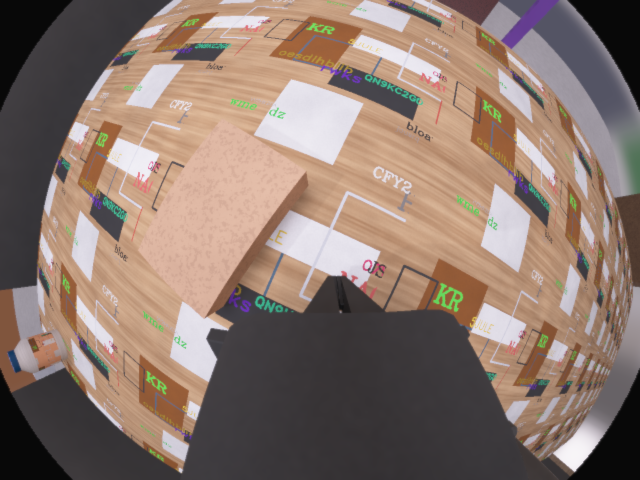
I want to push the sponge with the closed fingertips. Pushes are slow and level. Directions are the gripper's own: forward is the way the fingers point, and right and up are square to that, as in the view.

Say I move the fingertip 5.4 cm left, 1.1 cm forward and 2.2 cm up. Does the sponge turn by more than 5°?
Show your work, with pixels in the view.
The push goes from [336, 278] to [236, 228].
In the view, it goes mostly left.
The center of mass is at [216, 216].
The push's line passes through the center of mass.
Pushing left, through the center of mass, slides it with almost no turn.
Answer: No.
